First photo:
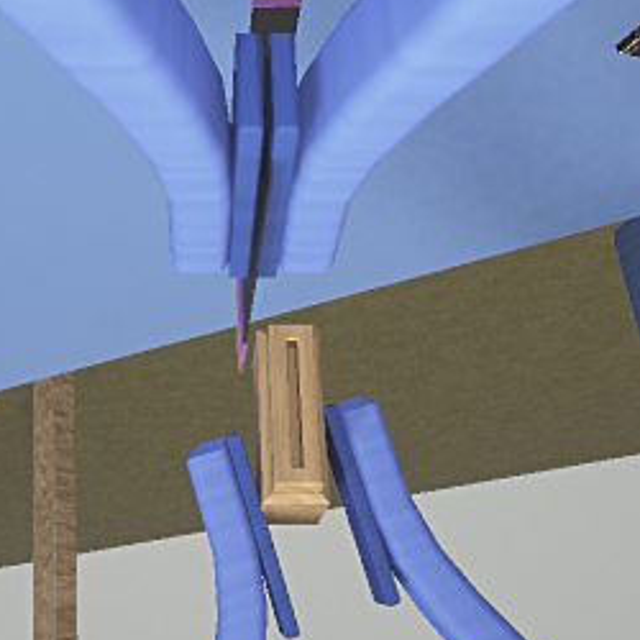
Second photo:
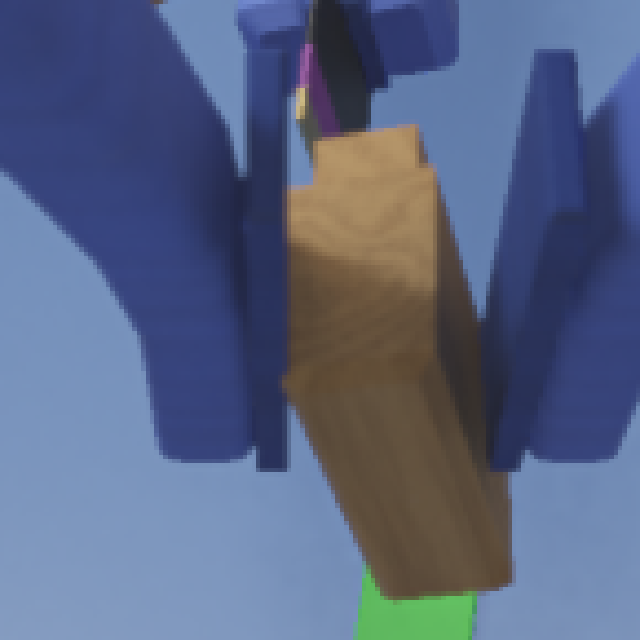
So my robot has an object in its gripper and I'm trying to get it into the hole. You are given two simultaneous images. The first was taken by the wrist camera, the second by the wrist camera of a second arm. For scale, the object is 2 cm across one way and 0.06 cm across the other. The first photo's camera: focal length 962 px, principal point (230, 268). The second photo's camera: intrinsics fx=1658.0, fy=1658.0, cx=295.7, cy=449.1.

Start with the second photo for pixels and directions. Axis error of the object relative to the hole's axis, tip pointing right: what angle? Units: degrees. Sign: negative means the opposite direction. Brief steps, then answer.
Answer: Tip at (327, 201)
20 mm back along its center line: (342, 58)
If it were straight, that would be at (334, 51)
The difference has a component of 8.2 px right
At about 10.25 px/mm, that's 8.2 / 10.25 = 0.8 mm
Its tail end leans asin(0.8 / 20) = 2° that way, so its tip points left
Answer: -2
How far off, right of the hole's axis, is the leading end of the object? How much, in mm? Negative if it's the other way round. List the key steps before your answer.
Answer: Tip at (327, 201), hole at (406, 249)
Gap along the axis ≈ 15.6 mm
Pushed straight in, it lands at (321, 335)
Its miss has a component of 82.7 px left
Scale that way ≈ 12.17 px/mm
Offset = 82.7 / 12.17 = 6.8 mm
Answer: -6.8
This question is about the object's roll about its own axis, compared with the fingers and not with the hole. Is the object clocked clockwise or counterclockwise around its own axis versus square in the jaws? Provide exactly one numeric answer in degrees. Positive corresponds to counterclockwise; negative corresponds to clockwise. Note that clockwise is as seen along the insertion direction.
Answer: 0
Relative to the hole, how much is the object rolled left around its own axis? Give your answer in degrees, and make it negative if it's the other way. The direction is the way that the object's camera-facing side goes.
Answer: 0
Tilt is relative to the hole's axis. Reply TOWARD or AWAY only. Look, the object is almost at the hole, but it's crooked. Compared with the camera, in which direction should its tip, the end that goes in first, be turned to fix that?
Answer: AWAY
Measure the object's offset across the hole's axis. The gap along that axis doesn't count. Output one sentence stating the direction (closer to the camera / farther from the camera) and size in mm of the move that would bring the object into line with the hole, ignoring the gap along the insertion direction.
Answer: Move it 11.1 mm closer to the camera.
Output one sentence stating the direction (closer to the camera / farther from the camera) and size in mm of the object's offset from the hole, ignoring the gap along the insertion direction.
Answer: The object is 11.1 mm farther from the camera.
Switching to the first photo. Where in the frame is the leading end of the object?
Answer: (238, 310)
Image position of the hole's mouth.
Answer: (295, 401)
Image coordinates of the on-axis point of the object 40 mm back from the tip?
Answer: (260, 151)
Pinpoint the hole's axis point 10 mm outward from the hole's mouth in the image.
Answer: (301, 380)
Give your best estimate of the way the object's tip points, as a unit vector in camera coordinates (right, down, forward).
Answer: [-0.05, 0.48, 0.87]
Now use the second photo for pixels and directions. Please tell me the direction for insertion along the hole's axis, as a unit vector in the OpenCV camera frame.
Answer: [-0.04, 0.82, -0.57]
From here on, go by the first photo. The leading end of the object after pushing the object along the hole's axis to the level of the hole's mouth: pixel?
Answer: (235, 348)
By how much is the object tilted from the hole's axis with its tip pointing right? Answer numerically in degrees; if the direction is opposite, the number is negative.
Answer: -1
